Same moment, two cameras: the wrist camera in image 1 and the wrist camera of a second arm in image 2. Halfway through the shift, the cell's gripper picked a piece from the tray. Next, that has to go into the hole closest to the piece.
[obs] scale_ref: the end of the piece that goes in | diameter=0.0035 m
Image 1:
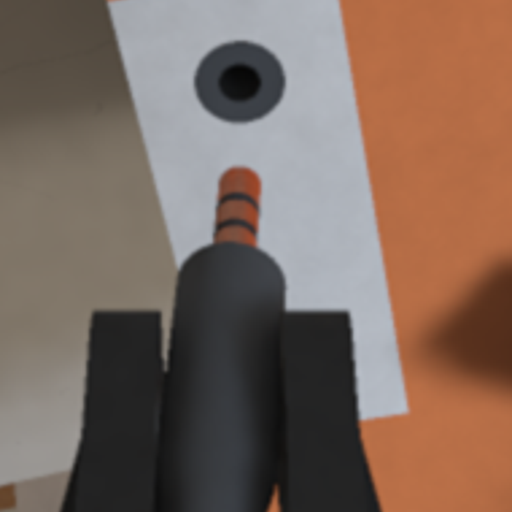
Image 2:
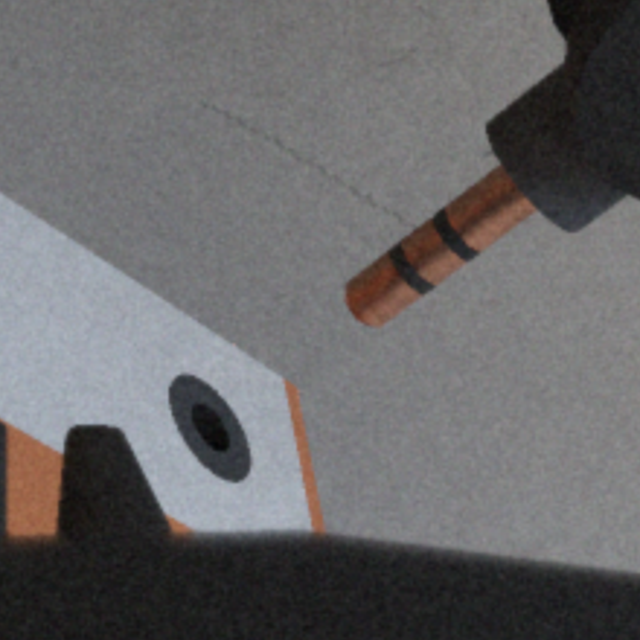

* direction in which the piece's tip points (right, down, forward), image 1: [0.06, -0.67, 0.74]
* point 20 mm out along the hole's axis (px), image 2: [453, 271]
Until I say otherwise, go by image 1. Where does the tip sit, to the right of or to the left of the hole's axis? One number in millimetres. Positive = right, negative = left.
-0.1
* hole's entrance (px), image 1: [239, 82]
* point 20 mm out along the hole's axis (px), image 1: [241, 207]
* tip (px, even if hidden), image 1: [240, 180]
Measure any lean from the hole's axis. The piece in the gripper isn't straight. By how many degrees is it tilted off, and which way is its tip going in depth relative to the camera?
3°, tip toward the camera
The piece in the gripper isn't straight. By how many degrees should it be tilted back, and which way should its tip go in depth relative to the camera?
3°, tip away from the camera
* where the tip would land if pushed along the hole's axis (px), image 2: [195, 414]
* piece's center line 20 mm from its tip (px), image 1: [226, 336]
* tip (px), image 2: [357, 309]
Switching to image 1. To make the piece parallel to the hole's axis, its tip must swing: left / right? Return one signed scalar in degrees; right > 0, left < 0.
-3
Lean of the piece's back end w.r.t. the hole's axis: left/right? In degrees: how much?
left, 3 degrees
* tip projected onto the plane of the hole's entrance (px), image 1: [239, 97]
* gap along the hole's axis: 13.7 mm
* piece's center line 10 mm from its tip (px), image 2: [481, 215]
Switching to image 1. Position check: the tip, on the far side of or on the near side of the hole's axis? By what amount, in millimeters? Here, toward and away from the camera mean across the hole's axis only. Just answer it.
far side, 1.5 mm
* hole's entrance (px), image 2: [210, 427]
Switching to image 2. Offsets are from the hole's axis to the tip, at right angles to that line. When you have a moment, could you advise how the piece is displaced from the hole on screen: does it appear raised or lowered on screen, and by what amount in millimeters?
Raised, 1.2 mm
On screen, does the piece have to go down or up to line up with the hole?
Down
